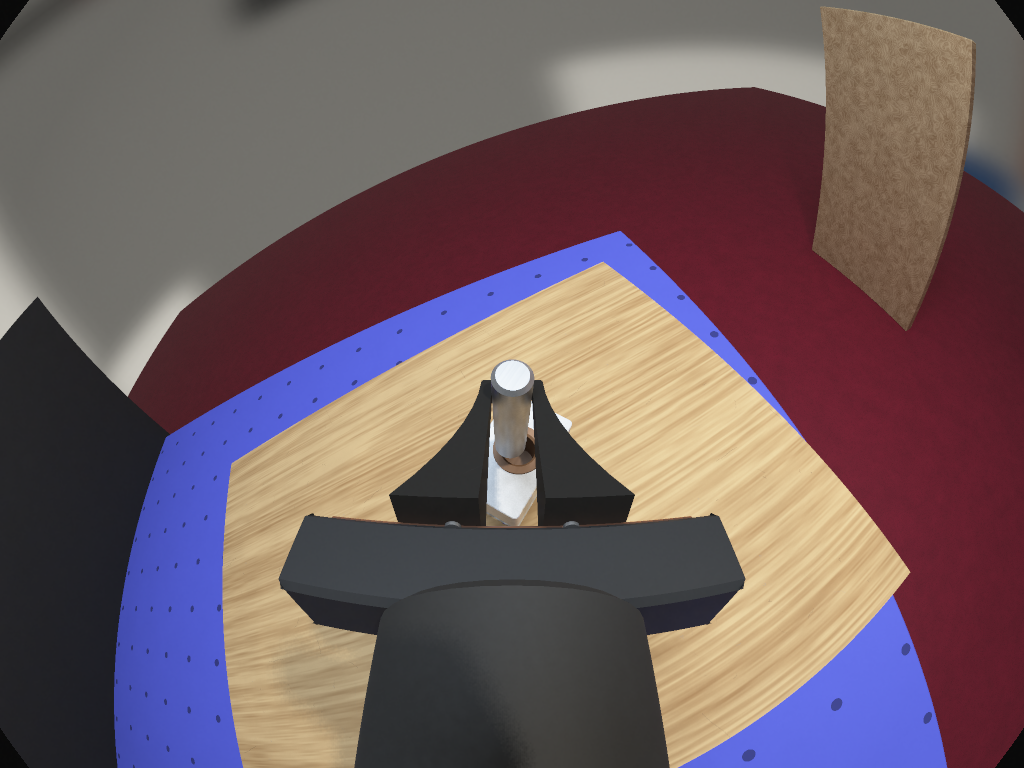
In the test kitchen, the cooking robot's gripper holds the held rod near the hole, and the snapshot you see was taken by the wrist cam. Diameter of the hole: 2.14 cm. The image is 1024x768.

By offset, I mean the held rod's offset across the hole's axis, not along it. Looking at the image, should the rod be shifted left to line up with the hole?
No
